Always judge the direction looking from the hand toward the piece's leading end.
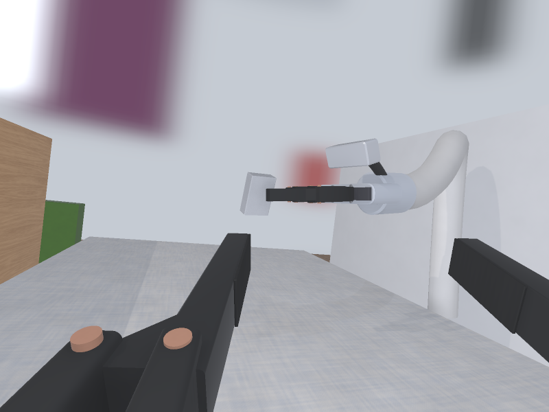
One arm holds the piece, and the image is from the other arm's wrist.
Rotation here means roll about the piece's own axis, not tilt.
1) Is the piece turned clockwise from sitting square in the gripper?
No
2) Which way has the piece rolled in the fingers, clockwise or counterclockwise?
Counterclockwise
